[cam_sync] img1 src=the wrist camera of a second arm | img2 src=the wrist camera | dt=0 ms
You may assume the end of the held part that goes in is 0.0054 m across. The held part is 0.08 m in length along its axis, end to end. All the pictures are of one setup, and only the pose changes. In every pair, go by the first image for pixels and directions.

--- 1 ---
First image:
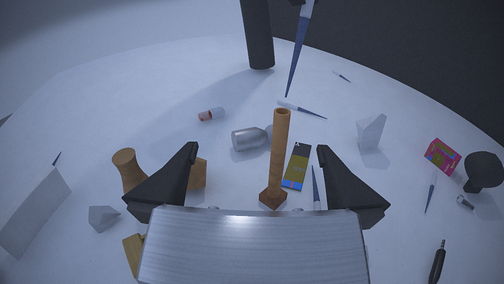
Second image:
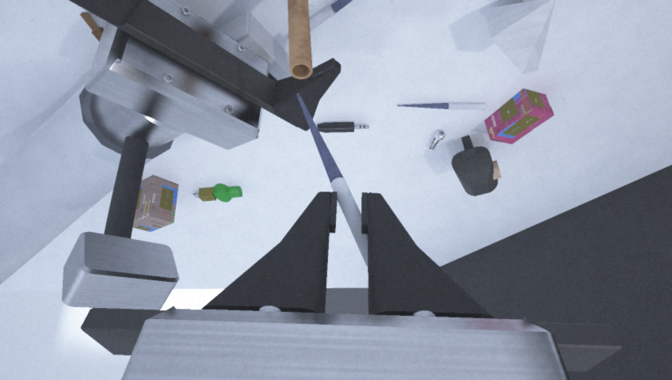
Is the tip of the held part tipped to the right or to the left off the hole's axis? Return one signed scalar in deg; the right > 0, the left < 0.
-9.2
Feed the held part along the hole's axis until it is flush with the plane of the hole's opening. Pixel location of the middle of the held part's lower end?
[284, 114]
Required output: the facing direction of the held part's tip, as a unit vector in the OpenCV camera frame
[-0.21, 0.90, 0.38]

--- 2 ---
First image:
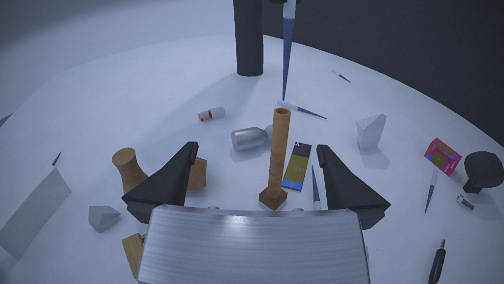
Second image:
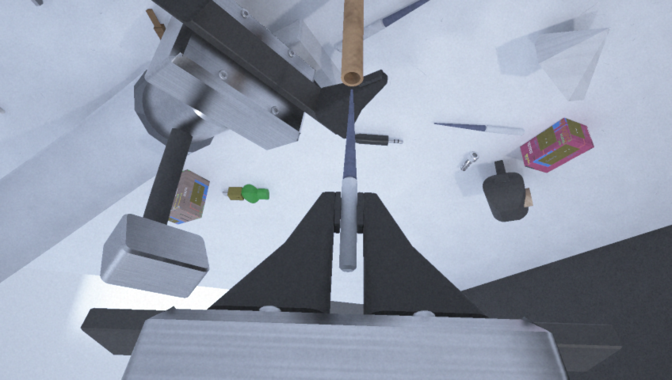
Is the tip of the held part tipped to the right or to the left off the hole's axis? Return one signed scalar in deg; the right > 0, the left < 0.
0.0
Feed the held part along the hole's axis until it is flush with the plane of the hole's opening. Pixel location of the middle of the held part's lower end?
[282, 111]
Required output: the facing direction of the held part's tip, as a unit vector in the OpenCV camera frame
[-0.01, 0.81, 0.59]
